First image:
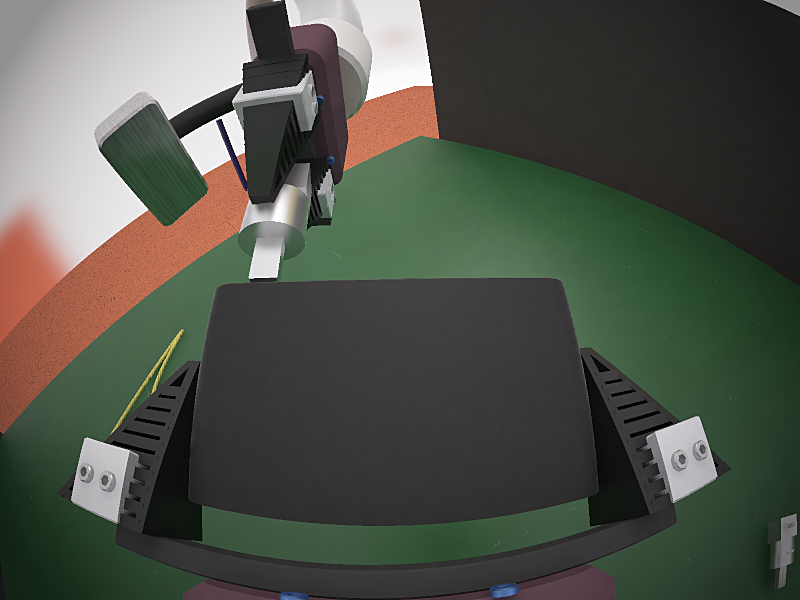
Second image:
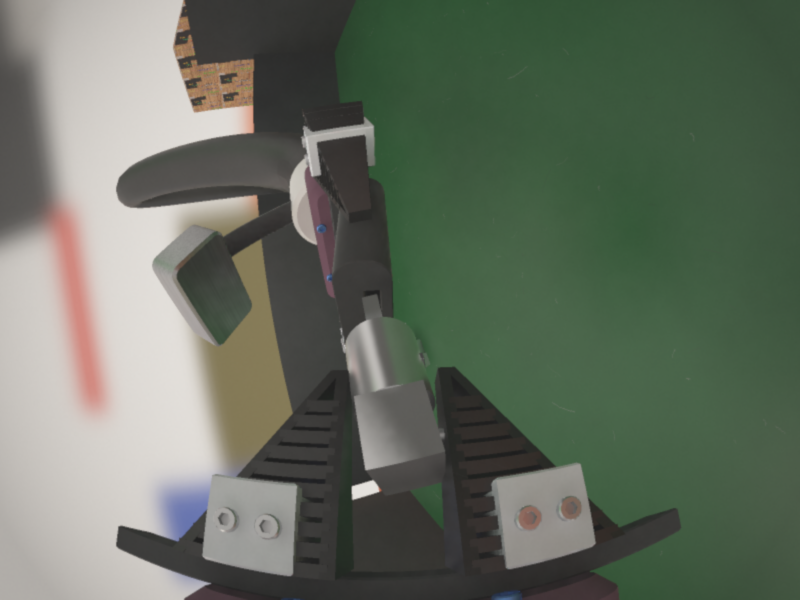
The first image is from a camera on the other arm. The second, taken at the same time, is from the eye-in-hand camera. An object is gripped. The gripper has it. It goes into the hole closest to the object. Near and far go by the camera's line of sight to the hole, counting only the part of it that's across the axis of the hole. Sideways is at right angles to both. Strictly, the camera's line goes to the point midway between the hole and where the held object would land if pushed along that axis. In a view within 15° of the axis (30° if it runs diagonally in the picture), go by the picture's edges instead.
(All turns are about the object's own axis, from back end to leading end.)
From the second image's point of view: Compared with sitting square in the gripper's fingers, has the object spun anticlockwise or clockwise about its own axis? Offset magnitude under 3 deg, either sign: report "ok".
Anticlockwise
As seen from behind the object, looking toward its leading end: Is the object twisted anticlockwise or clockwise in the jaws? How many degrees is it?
Anticlockwise, 7.4 deg
